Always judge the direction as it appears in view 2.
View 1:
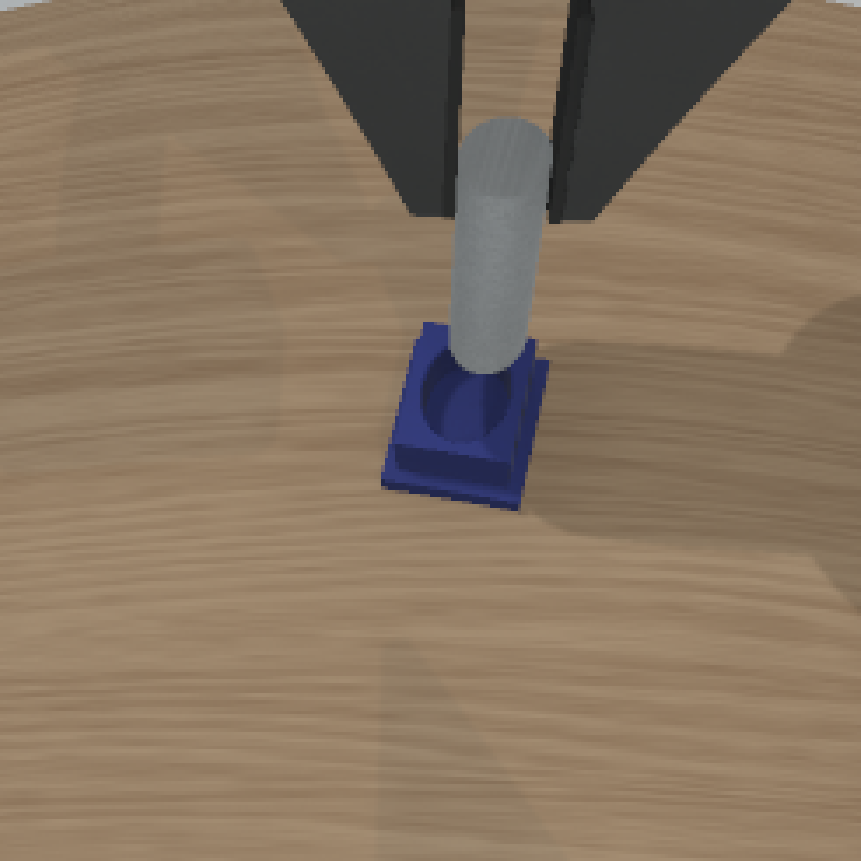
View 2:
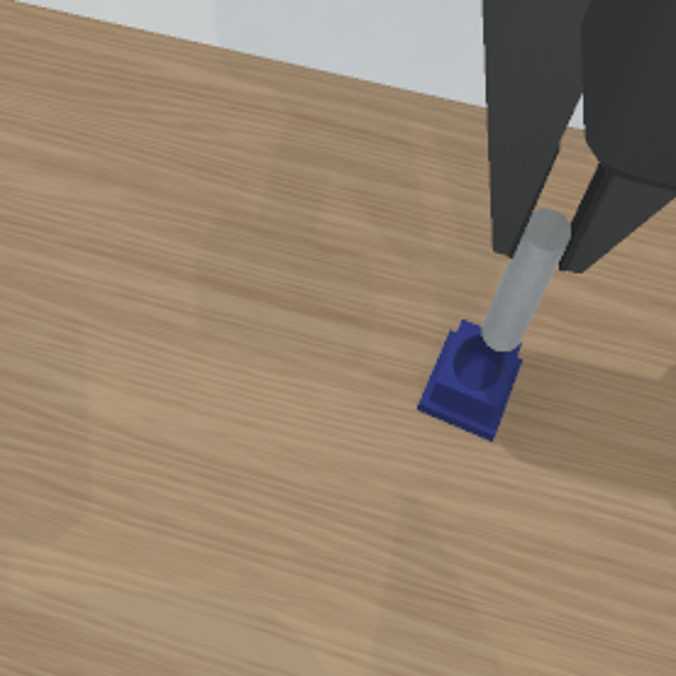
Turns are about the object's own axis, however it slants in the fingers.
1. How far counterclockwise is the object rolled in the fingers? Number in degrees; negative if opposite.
-12
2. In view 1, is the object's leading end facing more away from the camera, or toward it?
Away
